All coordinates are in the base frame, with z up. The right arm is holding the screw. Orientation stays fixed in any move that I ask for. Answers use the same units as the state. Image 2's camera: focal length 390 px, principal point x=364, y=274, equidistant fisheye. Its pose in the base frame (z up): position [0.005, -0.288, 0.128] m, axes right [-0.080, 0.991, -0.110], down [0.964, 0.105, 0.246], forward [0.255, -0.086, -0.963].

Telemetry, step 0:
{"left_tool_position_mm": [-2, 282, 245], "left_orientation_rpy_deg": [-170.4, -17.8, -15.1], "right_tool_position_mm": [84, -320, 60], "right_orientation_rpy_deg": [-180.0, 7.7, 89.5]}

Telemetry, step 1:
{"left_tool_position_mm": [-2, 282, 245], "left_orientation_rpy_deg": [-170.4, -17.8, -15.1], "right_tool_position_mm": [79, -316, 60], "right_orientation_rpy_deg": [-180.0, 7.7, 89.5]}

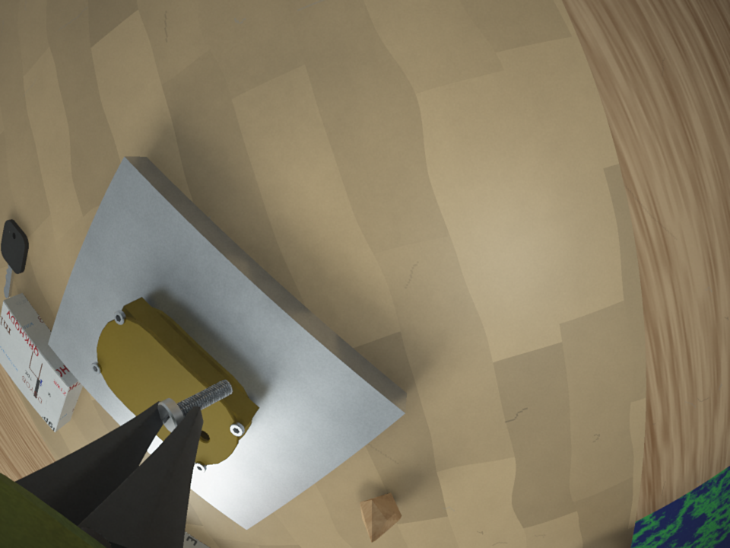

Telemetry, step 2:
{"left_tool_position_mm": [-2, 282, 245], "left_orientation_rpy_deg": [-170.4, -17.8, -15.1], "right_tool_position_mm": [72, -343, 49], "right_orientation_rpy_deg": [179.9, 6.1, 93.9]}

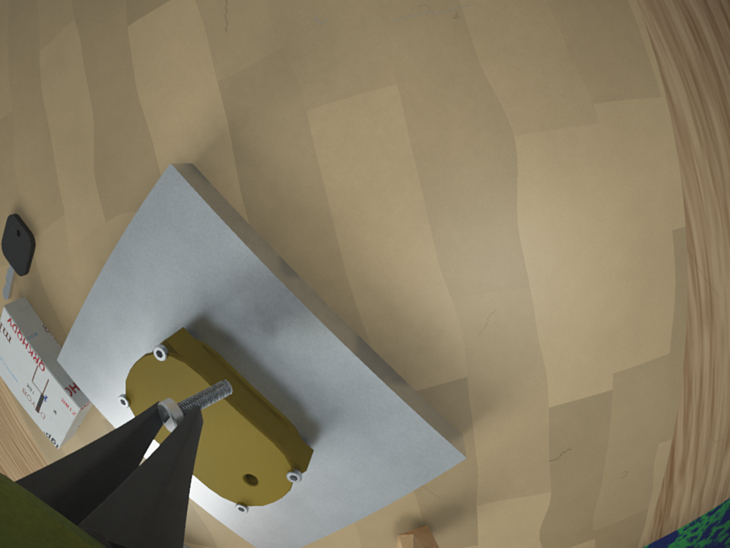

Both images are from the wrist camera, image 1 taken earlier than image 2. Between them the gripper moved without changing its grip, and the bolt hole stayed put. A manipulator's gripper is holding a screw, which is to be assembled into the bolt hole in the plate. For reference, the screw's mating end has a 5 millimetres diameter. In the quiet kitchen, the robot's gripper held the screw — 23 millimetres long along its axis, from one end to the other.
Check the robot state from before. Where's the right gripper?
[72, -343, 49]

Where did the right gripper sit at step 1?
[79, -316, 60]

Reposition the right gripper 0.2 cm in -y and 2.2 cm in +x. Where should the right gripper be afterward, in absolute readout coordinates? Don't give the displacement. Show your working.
Now at [72, -343, 49]
Move by [22, -2, 0]
x: 72 + 22 = 94
y: -343 - 2 = -345
z: 49 + 0 = 49
Answer: [94, -345, 49]
